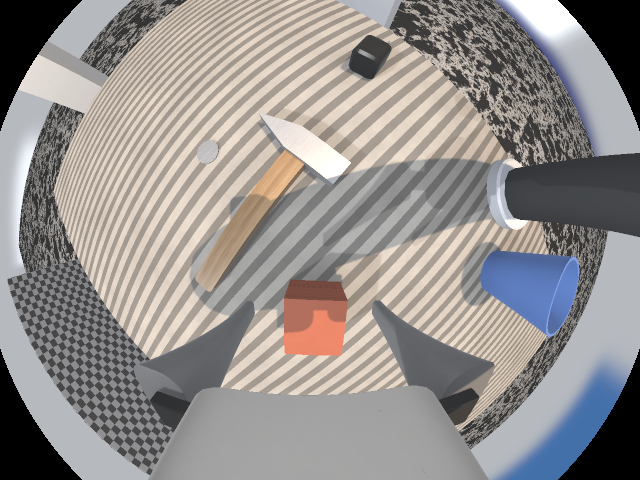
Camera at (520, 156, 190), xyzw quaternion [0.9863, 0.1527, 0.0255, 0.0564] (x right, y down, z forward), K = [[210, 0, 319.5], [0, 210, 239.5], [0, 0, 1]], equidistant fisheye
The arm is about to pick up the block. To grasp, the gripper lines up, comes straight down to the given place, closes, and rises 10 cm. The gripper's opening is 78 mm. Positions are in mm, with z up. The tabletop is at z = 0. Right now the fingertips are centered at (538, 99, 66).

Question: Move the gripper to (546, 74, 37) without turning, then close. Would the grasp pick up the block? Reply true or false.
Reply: true

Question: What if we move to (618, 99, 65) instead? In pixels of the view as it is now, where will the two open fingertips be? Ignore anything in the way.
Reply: (366, 337) and (455, 324)

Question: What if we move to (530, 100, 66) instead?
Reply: (244, 303) and (362, 303)

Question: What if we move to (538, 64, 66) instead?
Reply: (245, 347) and (353, 349)

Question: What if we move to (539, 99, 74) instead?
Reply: (252, 314) and (377, 313)

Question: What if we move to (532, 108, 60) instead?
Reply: (252, 290) and (368, 290)

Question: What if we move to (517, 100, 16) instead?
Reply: (247, 275) and (335, 276)

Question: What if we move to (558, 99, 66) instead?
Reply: (283, 317) and (397, 313)

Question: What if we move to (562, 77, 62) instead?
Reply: (282, 340) and (388, 336)
